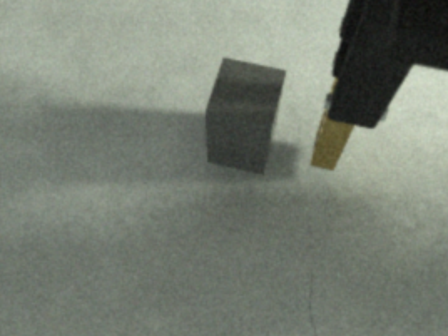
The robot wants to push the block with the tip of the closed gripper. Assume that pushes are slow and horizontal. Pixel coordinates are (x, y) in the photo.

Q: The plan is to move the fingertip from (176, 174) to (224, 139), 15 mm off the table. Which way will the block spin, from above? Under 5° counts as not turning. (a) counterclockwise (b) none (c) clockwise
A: c
